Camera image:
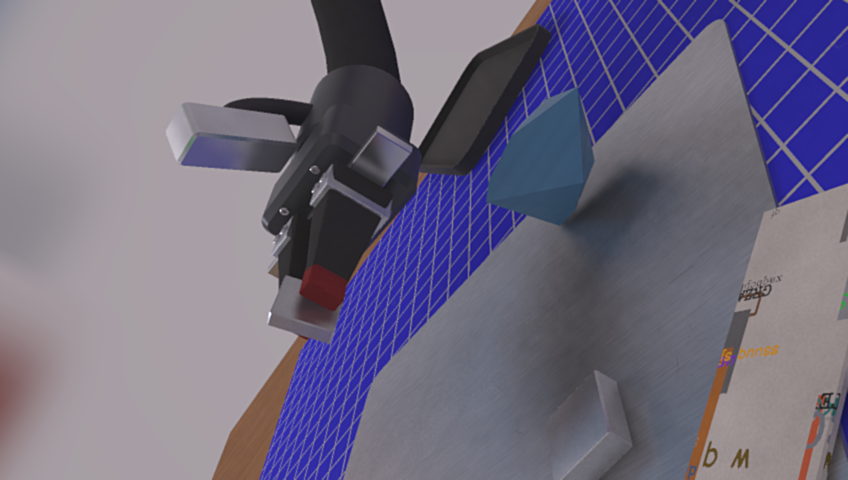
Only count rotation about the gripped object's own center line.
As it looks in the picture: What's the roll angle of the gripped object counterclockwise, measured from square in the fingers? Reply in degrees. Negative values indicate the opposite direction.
18
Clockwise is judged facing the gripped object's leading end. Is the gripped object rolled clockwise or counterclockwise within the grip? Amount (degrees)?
18 degrees counterclockwise
